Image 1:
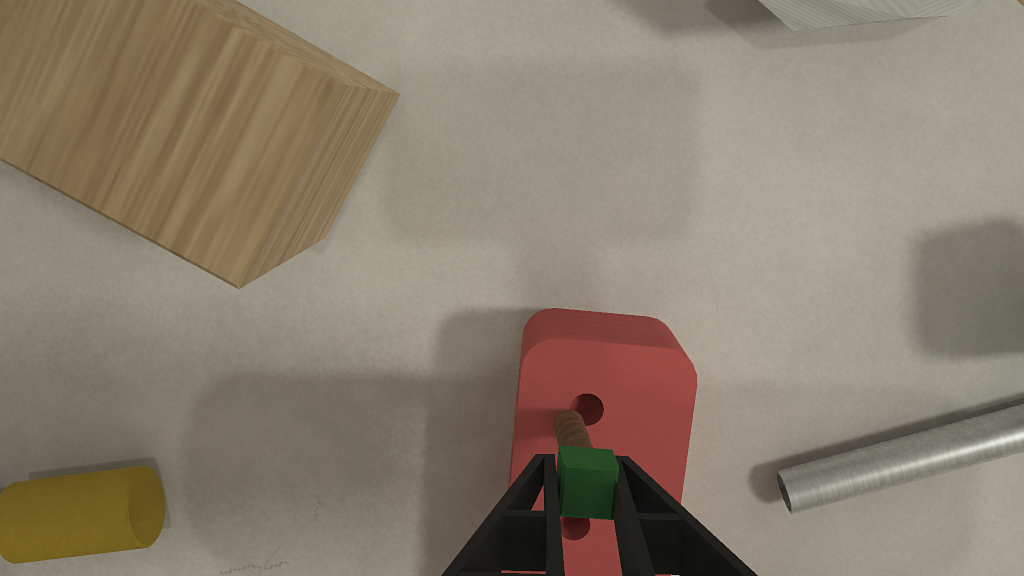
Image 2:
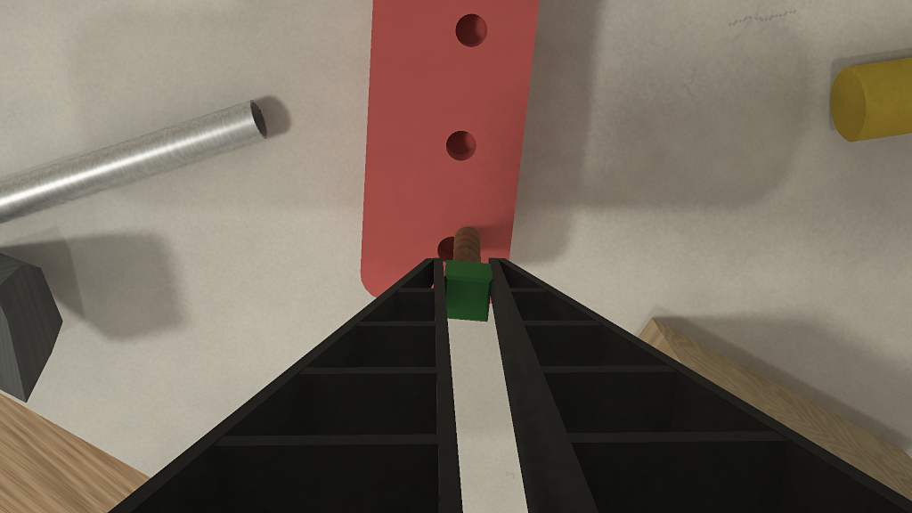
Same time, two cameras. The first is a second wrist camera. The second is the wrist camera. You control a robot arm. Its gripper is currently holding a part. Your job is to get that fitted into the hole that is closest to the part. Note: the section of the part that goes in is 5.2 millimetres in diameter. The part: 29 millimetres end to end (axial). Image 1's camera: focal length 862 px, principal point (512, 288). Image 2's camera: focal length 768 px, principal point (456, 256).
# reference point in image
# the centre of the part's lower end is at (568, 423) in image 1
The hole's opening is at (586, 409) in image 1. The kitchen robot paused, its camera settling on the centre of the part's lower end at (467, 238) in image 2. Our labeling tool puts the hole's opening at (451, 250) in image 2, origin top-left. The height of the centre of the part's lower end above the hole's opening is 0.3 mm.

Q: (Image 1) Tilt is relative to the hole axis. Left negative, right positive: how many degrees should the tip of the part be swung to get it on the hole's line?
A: 3°

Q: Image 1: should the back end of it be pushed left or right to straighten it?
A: left

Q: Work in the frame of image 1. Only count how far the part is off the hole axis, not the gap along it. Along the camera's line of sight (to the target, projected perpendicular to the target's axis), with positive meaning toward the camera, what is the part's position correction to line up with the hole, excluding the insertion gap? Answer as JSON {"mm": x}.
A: {"mm": 2.0}

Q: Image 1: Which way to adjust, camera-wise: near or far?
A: Near.

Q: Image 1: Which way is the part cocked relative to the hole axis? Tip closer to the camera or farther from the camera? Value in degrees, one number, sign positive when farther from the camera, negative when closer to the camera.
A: +1

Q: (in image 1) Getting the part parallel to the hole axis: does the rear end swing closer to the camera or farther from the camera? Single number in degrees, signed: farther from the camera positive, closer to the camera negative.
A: +1

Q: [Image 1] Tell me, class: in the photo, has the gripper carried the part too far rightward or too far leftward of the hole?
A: It has carried it too far leftward.

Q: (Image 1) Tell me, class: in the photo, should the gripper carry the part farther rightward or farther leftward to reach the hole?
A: It should carry it farther rightward.
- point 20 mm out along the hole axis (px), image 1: (595, 454)
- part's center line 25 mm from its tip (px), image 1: (585, 480)
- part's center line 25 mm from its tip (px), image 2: (466, 289)
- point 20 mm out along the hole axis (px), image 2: (455, 287)
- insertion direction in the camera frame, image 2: [-0.03, -0.34, 0.94]
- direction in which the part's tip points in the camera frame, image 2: [0.02, -0.37, 0.93]
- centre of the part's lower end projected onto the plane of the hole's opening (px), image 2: (467, 238)
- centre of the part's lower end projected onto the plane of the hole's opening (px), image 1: (568, 423)
